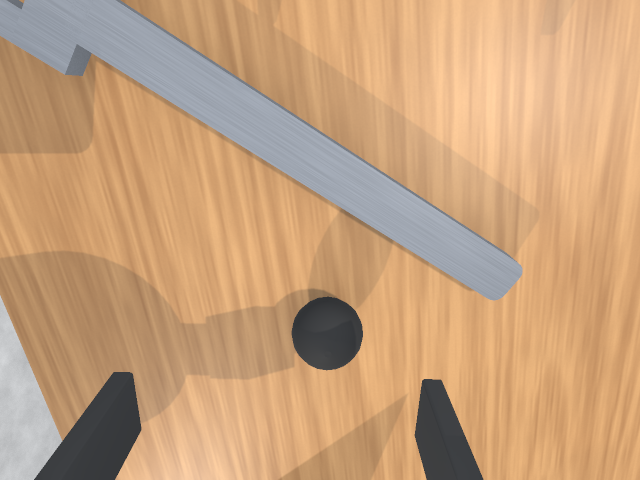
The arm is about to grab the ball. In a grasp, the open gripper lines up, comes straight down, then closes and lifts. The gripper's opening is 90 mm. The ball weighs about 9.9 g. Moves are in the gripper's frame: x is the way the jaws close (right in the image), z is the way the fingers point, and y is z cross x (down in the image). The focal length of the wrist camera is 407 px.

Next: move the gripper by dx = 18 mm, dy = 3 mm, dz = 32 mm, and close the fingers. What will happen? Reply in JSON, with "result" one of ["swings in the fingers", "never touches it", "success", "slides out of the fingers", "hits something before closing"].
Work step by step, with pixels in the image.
Open fingertips: (219, 349) and (444, 354)
Their height above the table: 34 mm
Way in: clear.
Between the pads: nothing. They close 3 mm short of it.
Answer: {"result": "never touches it"}

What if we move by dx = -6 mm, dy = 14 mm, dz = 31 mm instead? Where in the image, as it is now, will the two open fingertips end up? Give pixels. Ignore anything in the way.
(160, 372) and (380, 377)

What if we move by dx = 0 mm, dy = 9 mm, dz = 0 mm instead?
(142, 421) and (414, 427)

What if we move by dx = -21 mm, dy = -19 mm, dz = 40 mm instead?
(121, 290) and (346, 295)

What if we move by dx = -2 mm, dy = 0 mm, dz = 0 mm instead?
(133, 399) and (411, 406)
